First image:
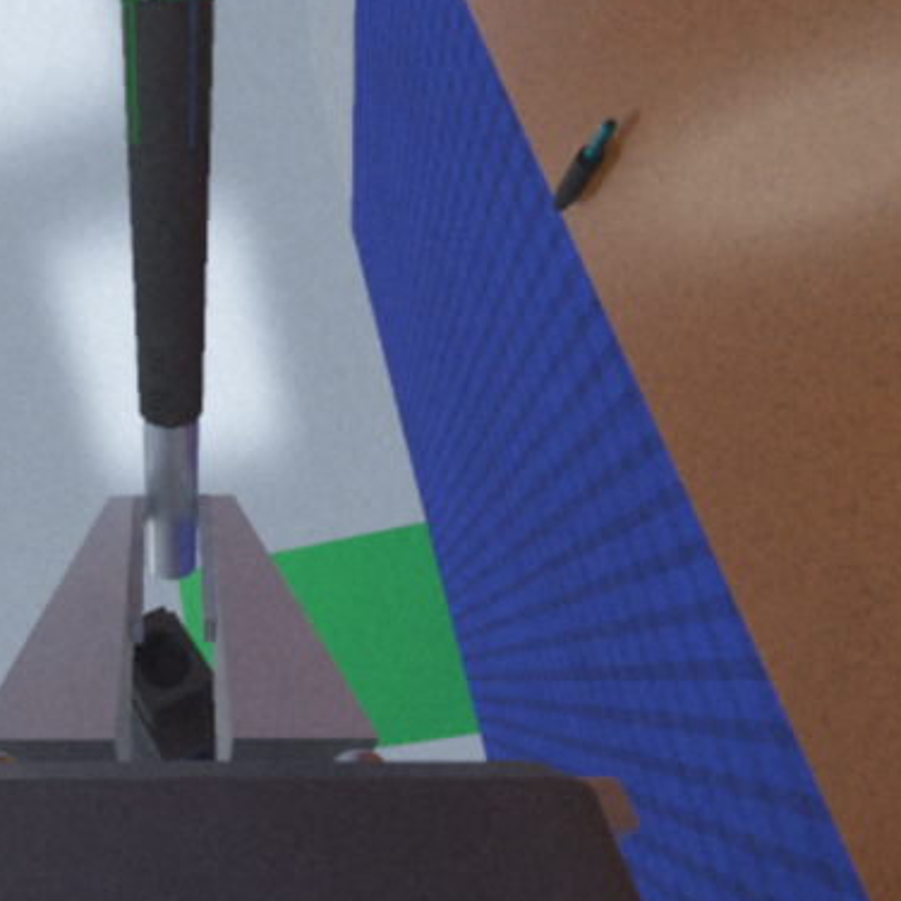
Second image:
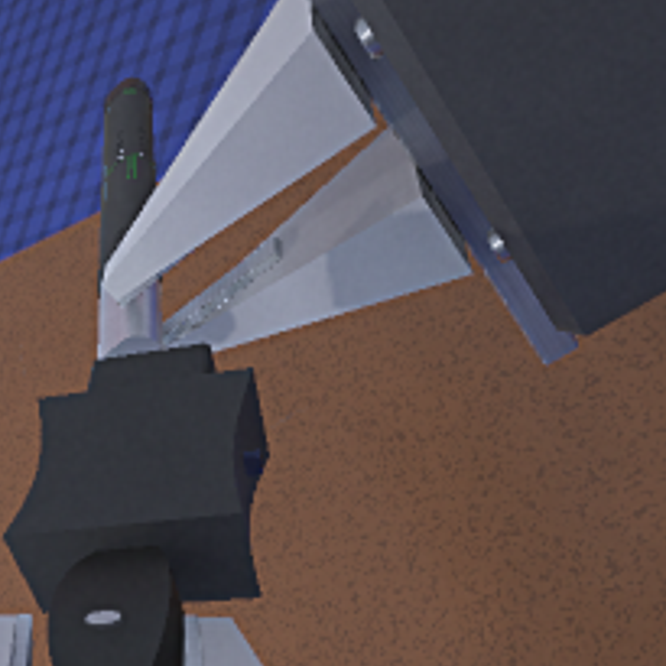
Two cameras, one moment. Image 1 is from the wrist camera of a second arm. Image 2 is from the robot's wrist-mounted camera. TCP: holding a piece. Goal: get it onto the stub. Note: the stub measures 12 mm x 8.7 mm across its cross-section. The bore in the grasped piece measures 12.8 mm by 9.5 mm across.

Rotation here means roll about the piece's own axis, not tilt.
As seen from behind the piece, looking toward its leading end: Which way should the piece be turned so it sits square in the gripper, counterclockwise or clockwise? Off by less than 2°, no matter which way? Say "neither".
Clockwise
